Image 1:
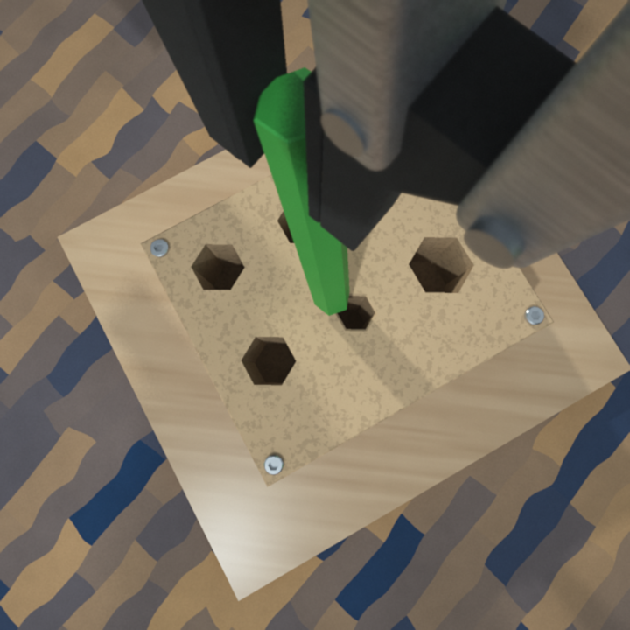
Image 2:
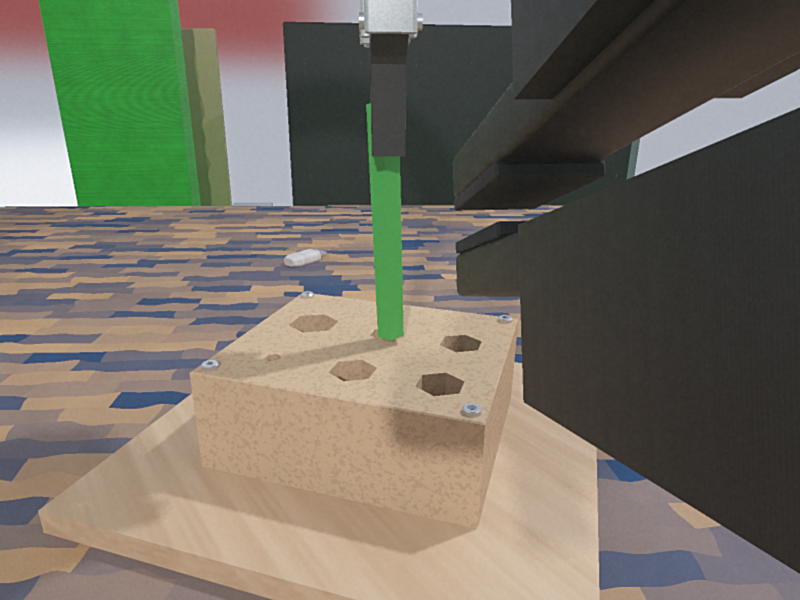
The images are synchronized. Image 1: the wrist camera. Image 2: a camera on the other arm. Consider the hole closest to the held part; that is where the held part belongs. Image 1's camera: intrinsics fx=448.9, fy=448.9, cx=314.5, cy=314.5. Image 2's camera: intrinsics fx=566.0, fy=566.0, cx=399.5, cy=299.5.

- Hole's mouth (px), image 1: (356, 312)
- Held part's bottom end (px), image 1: (332, 298)
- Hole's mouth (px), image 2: (384, 332)
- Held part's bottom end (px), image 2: (390, 333)
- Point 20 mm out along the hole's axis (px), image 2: (384, 290)
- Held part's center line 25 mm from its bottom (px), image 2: (388, 281)
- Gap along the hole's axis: 3.9 mm
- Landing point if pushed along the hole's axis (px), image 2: (390, 341)
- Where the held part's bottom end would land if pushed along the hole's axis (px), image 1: (331, 300)
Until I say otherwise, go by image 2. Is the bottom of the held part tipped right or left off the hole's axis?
Right
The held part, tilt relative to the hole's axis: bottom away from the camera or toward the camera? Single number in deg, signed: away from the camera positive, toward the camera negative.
9
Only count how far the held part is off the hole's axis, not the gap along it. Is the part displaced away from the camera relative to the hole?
No
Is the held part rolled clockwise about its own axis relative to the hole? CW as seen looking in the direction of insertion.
No
